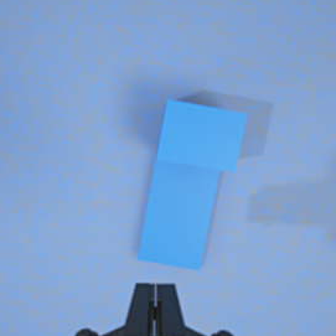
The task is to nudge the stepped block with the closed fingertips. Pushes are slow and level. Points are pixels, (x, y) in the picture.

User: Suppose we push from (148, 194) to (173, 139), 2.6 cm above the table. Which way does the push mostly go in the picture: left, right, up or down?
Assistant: up

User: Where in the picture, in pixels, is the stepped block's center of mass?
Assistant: (191, 156)

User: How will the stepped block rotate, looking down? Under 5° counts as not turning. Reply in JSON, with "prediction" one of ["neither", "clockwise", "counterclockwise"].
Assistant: {"prediction": "clockwise"}
